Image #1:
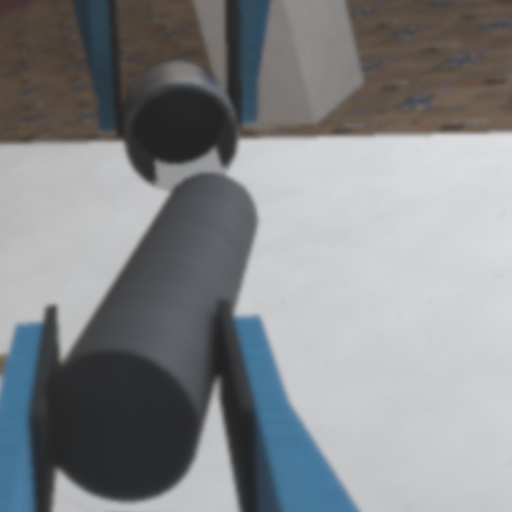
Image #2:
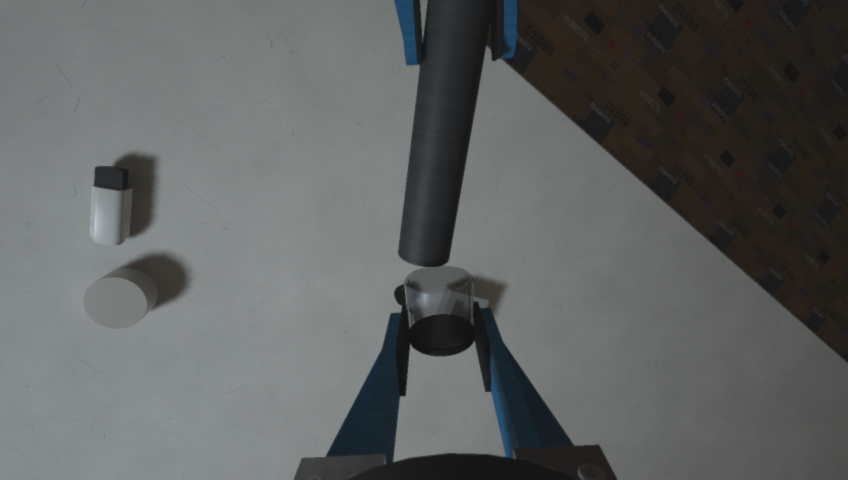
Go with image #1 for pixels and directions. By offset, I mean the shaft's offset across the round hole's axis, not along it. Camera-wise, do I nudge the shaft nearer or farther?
nearer
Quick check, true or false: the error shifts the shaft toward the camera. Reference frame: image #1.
False
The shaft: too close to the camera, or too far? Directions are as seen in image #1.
Too far
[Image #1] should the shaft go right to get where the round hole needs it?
no
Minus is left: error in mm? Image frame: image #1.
2.1 mm
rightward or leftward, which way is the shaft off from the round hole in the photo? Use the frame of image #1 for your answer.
rightward
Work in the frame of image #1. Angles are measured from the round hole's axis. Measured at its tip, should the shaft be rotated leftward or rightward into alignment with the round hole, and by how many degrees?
Leftward, 10°
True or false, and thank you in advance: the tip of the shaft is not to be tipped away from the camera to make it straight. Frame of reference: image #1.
True
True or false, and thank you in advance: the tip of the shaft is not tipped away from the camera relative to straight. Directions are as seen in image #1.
False
